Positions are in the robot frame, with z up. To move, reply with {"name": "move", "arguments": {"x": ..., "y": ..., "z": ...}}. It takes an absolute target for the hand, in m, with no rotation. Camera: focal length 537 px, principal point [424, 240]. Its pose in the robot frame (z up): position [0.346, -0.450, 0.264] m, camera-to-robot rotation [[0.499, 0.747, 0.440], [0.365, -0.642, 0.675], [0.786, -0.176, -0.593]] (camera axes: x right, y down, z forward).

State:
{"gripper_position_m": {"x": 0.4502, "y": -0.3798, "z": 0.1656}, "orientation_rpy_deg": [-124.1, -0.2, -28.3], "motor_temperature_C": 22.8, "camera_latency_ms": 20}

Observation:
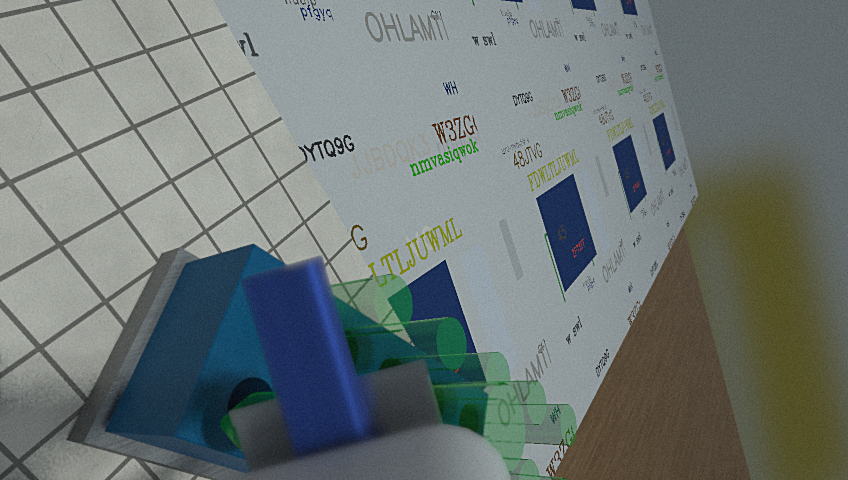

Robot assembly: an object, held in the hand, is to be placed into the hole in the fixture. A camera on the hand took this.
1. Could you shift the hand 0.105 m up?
{"name": "move", "arguments": {"x": 0.4502, "y": -0.3798, "z": 0.2706}}
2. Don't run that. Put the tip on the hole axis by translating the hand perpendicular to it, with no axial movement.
{"name": "move", "arguments": {"x": 0.4575, "y": -0.3669, "z": 0.1656}}
